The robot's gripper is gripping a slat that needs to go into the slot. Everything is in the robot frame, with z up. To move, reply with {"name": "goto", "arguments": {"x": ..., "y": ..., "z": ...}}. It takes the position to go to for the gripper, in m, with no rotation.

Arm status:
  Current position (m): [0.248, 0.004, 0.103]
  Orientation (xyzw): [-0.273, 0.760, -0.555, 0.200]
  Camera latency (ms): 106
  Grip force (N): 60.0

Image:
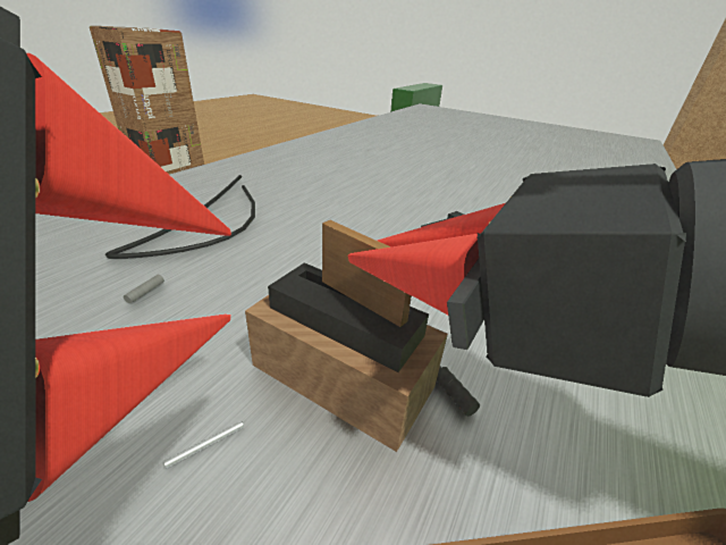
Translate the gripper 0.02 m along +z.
{"name": "goto", "arguments": {"x": 0.248, "y": 0.004, "z": 0.123}}
